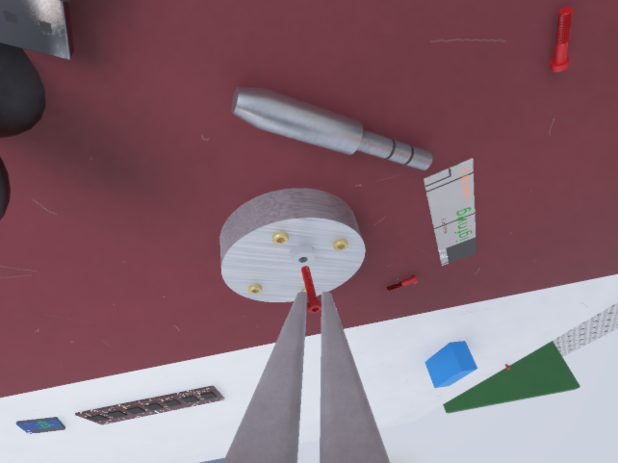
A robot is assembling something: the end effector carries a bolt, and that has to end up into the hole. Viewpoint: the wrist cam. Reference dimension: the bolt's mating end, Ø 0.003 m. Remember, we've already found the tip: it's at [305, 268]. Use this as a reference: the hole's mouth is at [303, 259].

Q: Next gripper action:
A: Tilt the bolt's tail end 3 degrees away from the camera, pivoting on its tip. Shift the bolt 0.0038 m away from the camera. Then guide it straight in.
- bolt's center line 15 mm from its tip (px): [314, 305]
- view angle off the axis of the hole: 56 degrees
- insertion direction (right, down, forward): [-0.19, -0.80, 0.57]
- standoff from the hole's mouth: 0.0062 m
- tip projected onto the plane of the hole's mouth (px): [302, 253]
